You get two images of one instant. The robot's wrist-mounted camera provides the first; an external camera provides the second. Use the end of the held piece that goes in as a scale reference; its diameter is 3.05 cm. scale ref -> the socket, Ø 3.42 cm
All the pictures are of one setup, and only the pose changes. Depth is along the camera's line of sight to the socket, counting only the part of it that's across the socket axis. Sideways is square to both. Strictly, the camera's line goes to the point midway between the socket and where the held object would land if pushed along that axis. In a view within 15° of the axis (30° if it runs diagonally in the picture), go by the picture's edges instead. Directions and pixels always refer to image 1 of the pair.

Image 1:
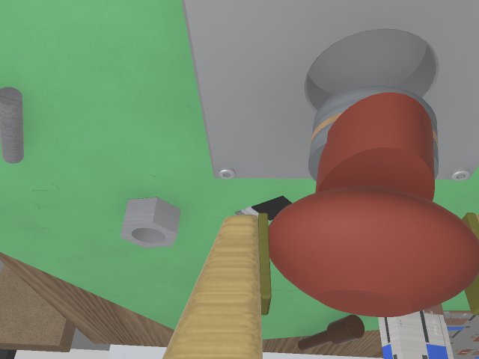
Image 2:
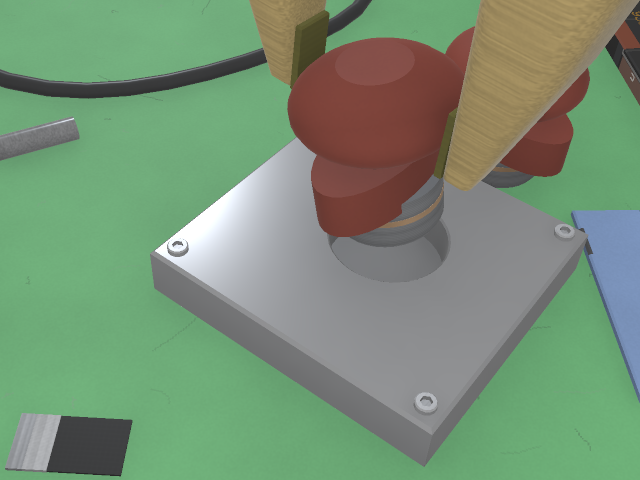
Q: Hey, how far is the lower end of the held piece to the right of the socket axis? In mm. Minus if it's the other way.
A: -0.9
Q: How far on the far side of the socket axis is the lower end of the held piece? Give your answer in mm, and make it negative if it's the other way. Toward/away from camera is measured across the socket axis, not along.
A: 2.2
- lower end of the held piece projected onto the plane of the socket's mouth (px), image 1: (367, 90)
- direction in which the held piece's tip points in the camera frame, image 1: [0.19, -0.86, 0.48]

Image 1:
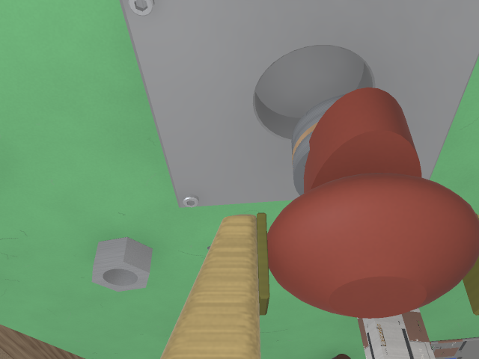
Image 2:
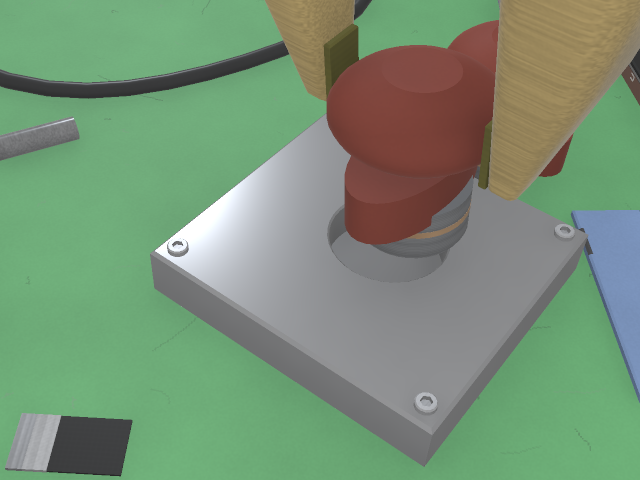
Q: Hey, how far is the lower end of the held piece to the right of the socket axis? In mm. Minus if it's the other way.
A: 6.3
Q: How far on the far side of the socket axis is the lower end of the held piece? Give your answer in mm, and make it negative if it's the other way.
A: 4.8
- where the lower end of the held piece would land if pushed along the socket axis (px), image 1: (338, 105)
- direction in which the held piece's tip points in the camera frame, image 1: [0.04, -0.75, 0.66]

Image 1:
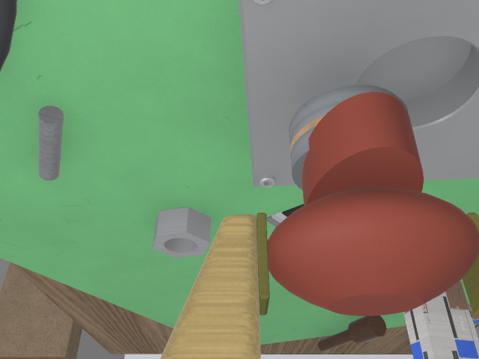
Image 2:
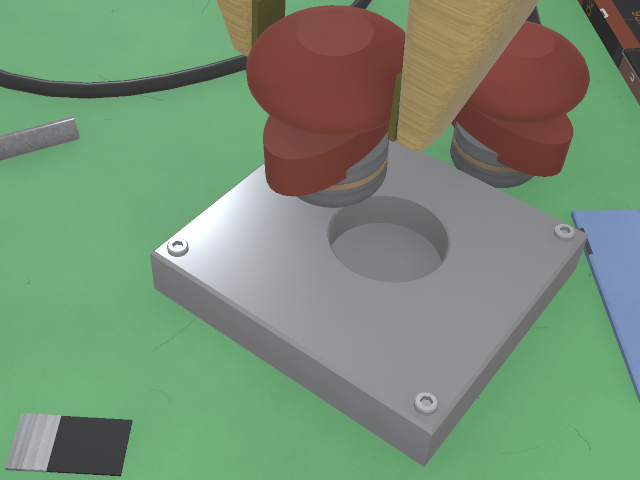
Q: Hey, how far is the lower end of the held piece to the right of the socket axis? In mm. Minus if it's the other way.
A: -19.6
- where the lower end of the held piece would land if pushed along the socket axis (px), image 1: (340, 90)
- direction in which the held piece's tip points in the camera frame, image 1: [0.01, -0.86, 0.51]

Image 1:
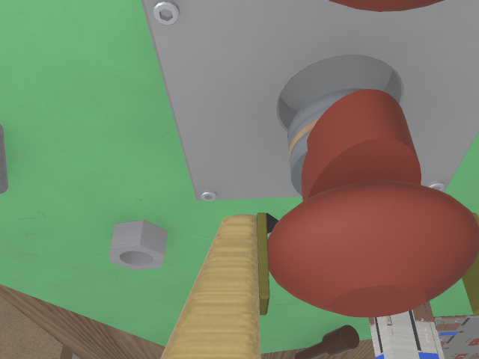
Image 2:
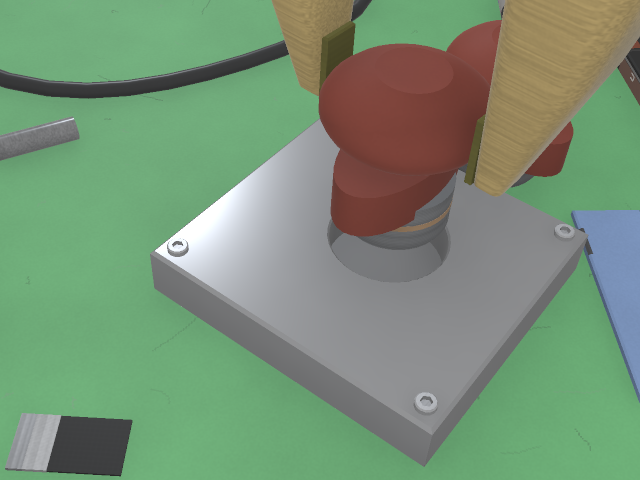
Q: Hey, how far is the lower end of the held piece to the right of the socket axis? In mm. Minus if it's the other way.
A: 0.1
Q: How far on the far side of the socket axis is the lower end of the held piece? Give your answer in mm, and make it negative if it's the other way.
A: -0.4
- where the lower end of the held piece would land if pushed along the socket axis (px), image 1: (339, 104)
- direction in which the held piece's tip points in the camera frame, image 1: [0.00, -0.81, 0.58]

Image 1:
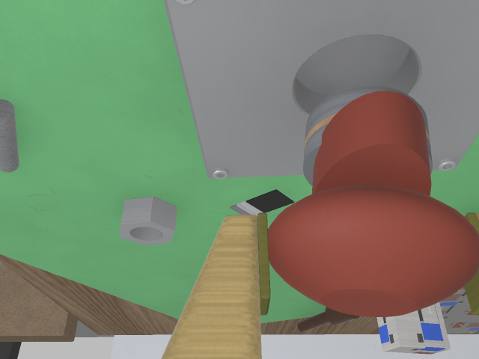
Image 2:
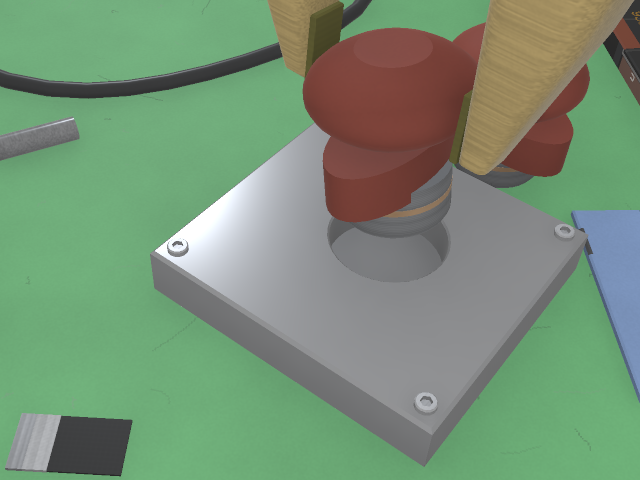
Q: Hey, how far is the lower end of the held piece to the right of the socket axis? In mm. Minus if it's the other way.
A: 0.4
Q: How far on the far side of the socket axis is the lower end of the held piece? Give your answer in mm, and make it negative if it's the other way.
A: 0.8
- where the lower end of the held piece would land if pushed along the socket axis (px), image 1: (356, 86)
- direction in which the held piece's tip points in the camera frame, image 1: [0.14, -0.84, 0.52]
